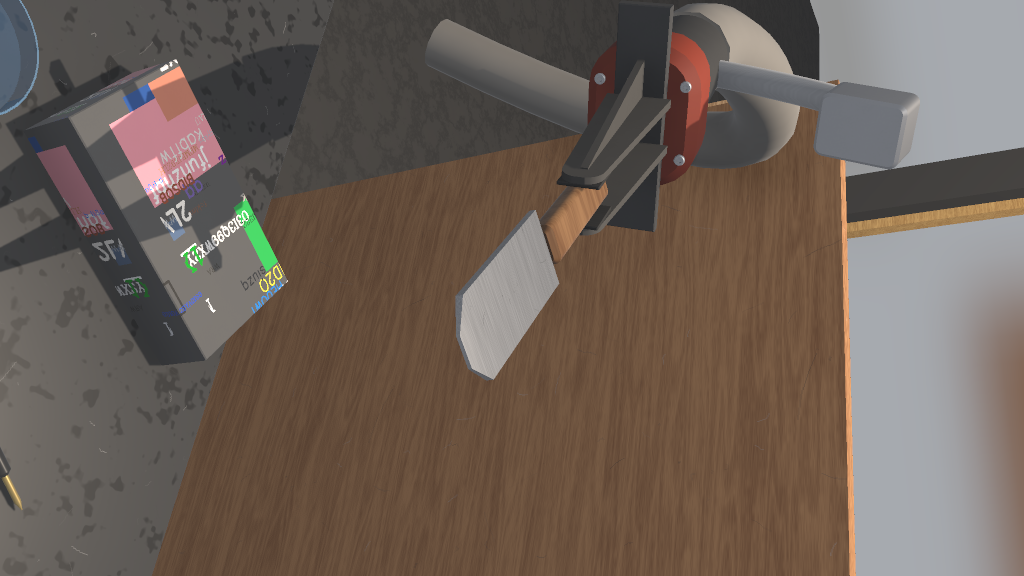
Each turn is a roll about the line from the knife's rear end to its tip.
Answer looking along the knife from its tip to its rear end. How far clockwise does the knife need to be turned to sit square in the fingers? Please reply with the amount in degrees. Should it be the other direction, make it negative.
19
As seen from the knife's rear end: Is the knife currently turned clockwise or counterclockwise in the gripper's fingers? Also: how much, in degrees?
19° clockwise
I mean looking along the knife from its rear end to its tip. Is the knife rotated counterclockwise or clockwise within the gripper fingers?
Clockwise
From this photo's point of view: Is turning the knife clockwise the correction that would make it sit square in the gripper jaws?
Yes
